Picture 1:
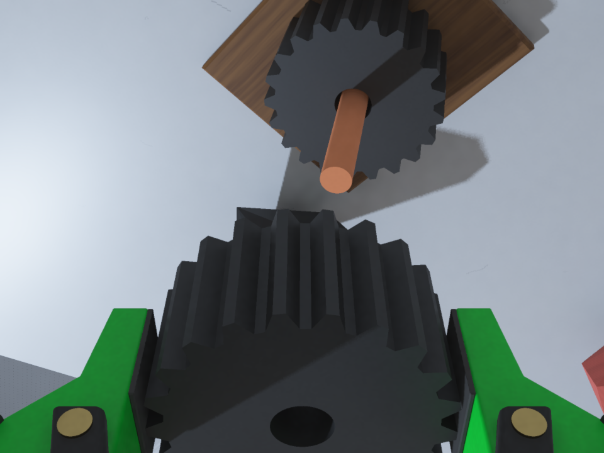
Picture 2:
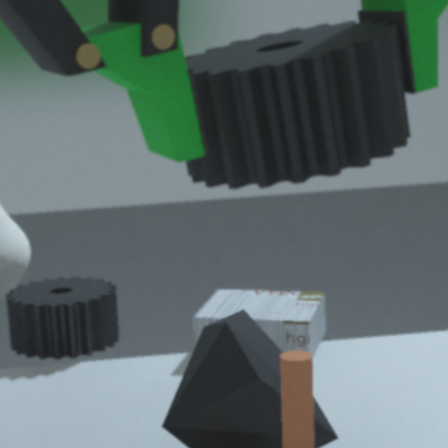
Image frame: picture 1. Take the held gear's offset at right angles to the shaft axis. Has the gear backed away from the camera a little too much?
No
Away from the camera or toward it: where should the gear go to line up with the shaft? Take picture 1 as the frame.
Away from it
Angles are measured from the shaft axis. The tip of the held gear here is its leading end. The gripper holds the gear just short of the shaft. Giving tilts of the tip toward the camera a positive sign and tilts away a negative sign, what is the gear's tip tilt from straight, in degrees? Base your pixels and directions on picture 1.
-3°
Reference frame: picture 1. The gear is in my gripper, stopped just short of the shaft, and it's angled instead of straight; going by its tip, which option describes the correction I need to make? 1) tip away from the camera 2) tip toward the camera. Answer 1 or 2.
2
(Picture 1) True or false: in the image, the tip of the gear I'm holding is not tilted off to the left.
False
